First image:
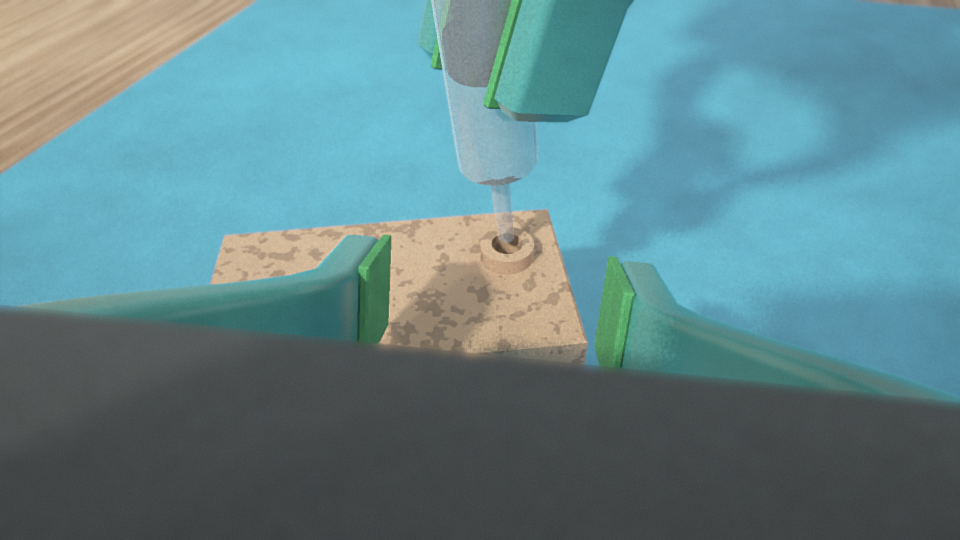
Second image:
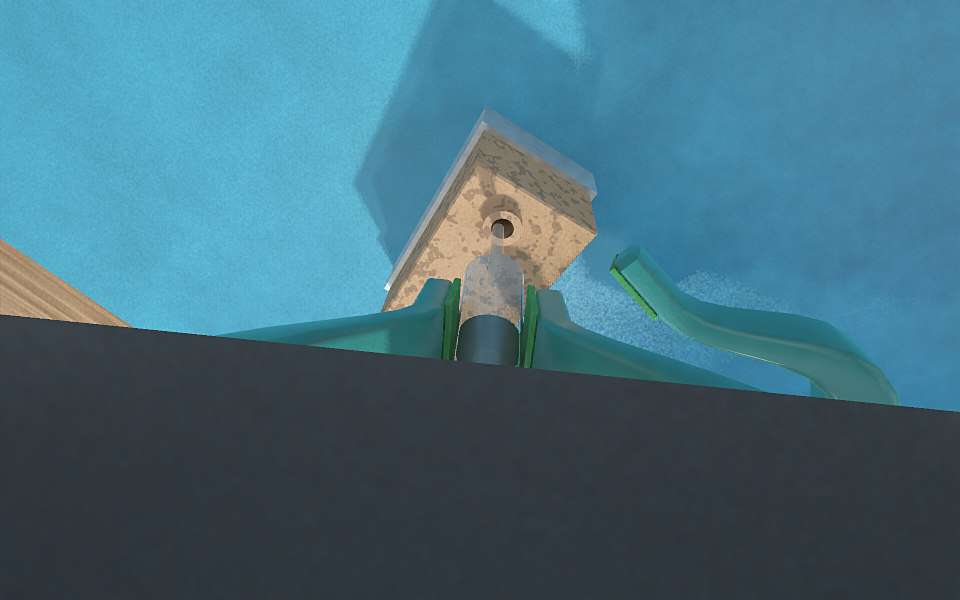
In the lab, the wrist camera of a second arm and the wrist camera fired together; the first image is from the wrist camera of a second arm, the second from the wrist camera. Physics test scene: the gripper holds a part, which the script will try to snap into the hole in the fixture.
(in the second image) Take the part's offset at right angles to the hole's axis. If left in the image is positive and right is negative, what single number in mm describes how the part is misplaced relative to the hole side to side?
+1.1 mm
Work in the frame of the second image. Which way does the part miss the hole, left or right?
left
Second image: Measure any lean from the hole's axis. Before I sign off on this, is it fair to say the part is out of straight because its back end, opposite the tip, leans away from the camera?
Yes
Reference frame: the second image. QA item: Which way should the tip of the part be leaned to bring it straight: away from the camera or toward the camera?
The tip should be leaned 6° away from the camera.
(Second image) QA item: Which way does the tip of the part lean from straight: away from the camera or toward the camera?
The tip leans 6° toward the camera.
